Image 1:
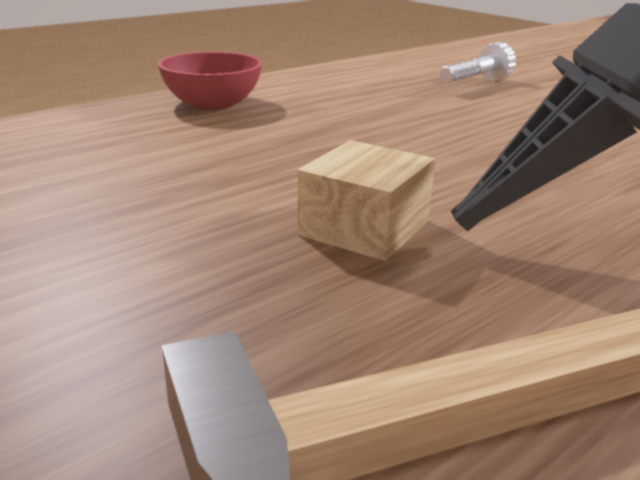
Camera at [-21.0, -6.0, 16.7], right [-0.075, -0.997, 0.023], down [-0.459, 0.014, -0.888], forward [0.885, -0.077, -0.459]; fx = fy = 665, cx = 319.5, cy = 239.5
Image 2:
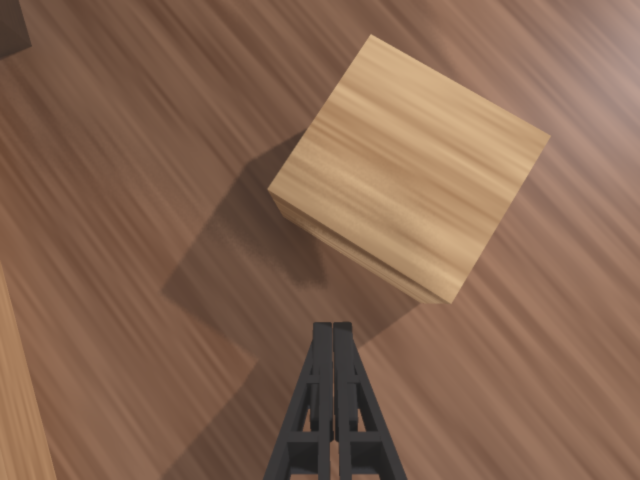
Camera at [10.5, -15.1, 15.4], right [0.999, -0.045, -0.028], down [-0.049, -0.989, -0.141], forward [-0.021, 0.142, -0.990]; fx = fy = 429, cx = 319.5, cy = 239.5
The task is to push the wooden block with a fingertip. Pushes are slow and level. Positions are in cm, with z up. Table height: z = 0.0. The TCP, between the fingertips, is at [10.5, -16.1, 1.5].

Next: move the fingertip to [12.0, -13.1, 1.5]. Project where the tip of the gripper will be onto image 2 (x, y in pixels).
[375, 234]

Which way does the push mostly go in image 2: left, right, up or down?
up

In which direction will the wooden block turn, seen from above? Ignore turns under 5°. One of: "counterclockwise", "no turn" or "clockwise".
no turn
